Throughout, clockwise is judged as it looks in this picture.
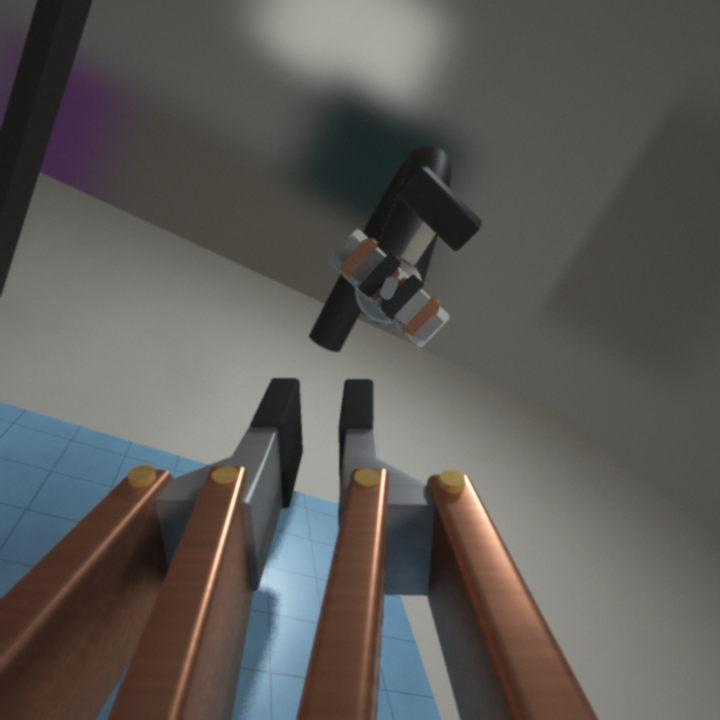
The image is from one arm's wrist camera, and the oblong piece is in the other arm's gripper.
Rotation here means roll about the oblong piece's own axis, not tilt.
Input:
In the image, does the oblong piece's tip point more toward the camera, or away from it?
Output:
toward

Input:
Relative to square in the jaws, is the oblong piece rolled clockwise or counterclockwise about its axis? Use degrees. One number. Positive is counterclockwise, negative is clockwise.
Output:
20
